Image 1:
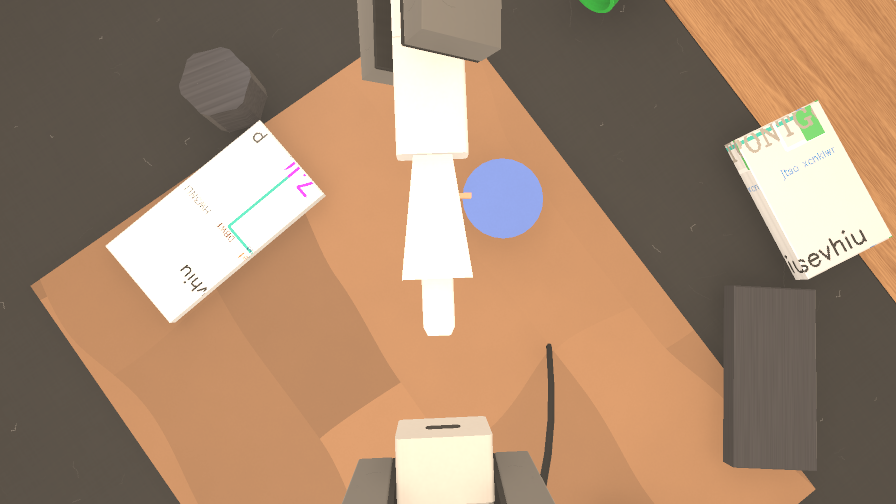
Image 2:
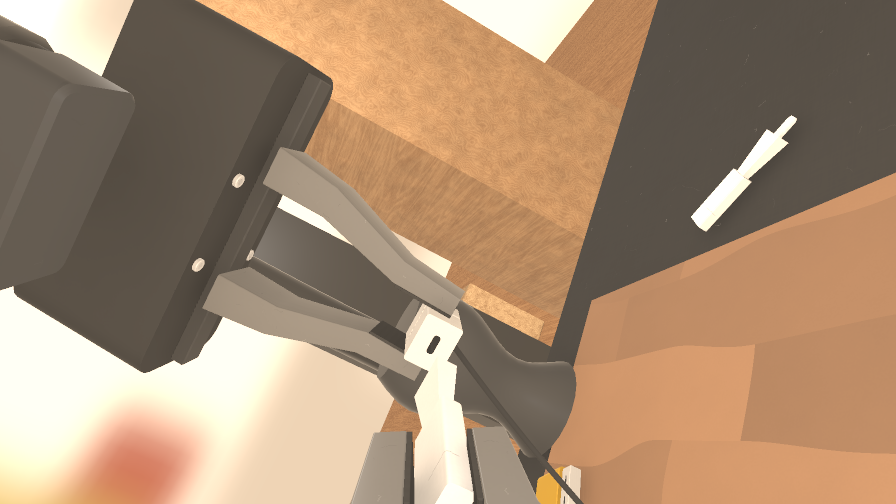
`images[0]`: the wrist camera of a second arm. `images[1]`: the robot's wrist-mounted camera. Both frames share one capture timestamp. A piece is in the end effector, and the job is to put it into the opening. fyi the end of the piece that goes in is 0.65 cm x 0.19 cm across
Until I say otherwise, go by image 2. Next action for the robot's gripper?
It's lined up and straight, so slide it straight in.
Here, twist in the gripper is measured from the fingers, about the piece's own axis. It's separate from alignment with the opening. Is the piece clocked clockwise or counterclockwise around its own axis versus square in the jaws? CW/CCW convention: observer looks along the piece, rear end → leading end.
clockwise
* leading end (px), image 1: (439, 335)
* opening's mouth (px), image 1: (442, 426)
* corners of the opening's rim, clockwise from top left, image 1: (425, 425), (460, 424), (460, 427), (425, 429)
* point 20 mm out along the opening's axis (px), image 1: (439, 327)
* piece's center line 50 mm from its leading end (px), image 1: (430, 94)
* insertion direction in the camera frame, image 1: [0.04, 1.00, -0.05]
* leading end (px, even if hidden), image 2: (434, 365)
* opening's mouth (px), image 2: (433, 344)
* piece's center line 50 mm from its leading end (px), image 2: (439, 454)
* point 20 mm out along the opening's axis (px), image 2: (434, 367)
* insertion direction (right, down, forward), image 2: [-0.05, -0.19, 0.98]
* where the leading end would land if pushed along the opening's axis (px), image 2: (433, 344)
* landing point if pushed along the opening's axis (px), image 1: (442, 426)
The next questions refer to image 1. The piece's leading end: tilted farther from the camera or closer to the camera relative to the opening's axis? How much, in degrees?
0°
